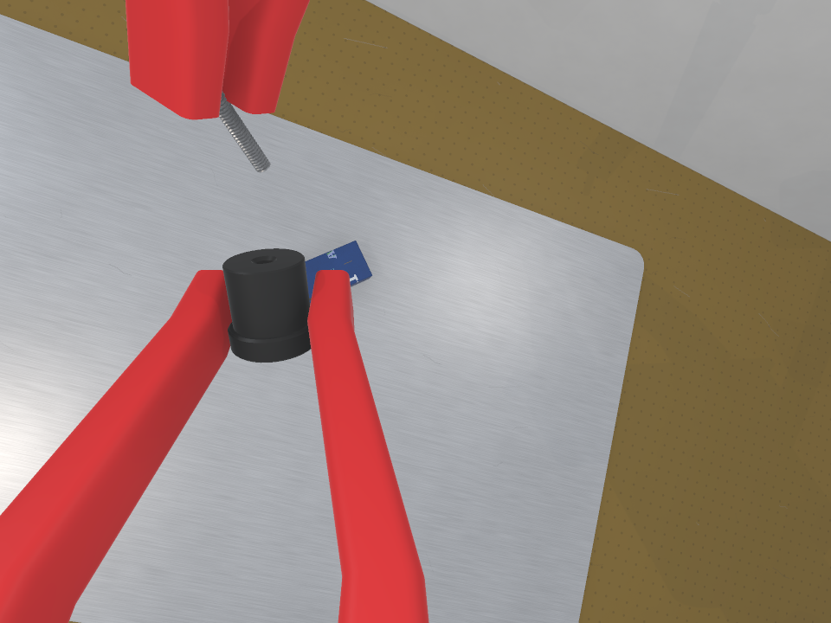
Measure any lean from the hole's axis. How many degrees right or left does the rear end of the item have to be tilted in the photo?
24° right.
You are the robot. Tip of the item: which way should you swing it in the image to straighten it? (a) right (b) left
b
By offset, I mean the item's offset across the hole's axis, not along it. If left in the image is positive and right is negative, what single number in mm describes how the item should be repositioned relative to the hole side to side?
+3.0 mm
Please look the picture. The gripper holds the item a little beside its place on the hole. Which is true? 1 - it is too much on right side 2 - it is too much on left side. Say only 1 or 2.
1
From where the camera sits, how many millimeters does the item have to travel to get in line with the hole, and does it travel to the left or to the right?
3.0 mm, to the left
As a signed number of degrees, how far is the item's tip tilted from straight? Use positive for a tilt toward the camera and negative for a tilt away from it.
-26°
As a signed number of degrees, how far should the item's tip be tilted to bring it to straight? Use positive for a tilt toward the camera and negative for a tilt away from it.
+26°
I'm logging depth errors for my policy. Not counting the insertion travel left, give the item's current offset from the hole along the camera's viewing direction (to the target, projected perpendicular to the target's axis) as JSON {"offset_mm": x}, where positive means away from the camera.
{"offset_mm": 2.6}
